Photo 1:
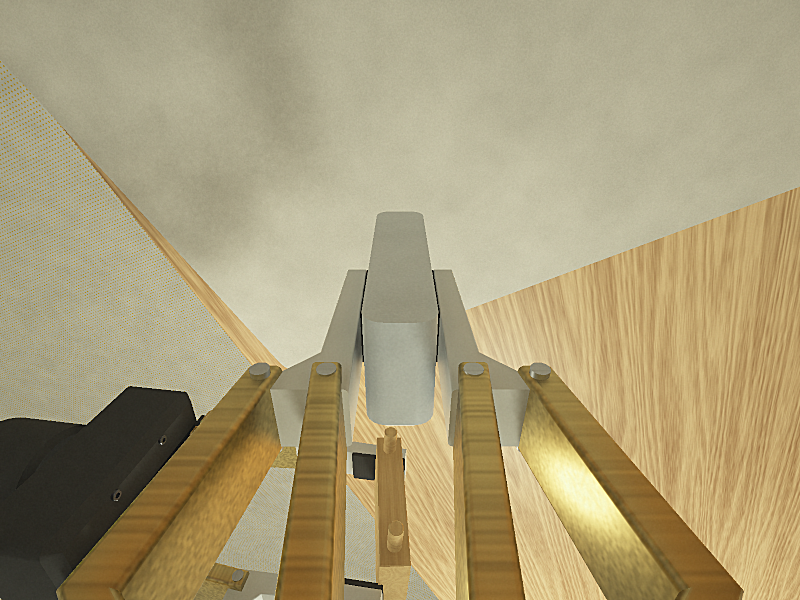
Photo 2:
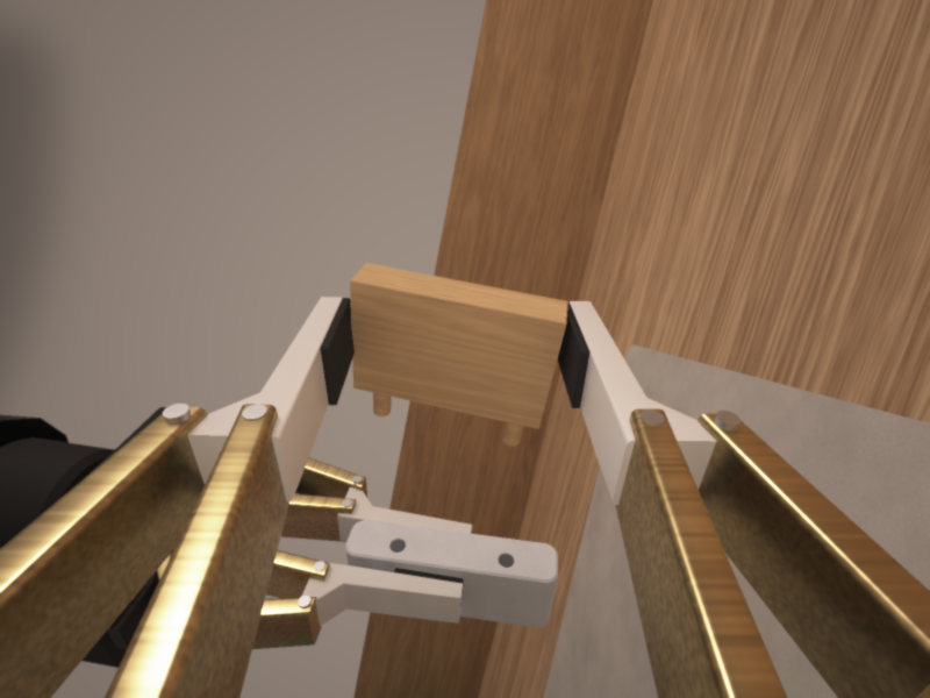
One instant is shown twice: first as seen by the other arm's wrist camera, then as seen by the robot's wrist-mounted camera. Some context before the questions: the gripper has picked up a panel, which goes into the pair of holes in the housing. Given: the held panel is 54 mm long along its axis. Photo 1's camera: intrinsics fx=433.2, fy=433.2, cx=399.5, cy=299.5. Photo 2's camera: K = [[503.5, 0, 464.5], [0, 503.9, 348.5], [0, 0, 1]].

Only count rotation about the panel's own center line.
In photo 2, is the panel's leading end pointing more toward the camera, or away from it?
Away
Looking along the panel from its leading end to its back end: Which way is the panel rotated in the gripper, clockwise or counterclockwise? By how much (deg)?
Counterclockwise, 12°
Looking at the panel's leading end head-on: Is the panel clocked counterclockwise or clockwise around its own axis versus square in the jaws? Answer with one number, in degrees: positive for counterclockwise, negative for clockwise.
12
